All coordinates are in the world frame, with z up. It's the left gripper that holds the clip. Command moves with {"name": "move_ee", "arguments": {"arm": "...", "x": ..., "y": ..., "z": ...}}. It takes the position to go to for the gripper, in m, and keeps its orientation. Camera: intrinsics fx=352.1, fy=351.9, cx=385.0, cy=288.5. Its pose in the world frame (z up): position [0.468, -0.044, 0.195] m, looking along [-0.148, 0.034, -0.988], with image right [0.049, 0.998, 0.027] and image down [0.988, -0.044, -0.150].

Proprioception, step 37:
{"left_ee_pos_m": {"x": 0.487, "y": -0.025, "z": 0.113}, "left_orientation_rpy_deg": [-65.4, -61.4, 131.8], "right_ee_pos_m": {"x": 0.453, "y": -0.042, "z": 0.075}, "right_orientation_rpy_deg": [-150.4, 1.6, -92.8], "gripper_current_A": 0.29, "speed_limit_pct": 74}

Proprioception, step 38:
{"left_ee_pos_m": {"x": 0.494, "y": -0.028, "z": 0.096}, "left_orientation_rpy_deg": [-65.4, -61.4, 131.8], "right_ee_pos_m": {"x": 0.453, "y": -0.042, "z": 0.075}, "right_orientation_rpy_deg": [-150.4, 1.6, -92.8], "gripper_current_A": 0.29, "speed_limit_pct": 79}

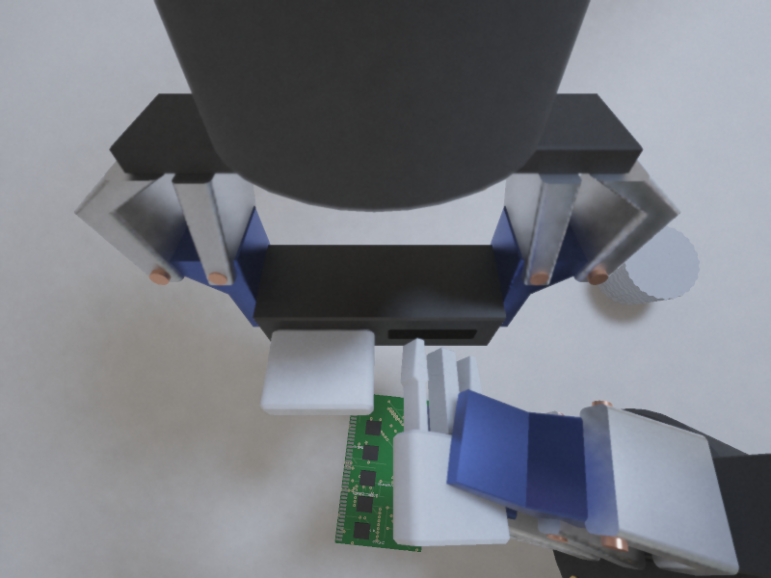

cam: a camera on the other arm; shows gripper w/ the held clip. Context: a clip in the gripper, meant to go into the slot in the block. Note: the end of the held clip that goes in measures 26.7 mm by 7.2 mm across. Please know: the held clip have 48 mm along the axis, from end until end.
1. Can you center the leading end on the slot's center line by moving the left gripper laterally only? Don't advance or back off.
{"name": "move_ee", "arguments": {"arm": "left", "x": 0.493, "y": -0.031, "z": 0.098}}
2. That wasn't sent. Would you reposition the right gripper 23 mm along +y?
{"name": "move_ee", "arguments": {"arm": "right", "x": 0.453, "y": -0.019, "z": 0.075}}
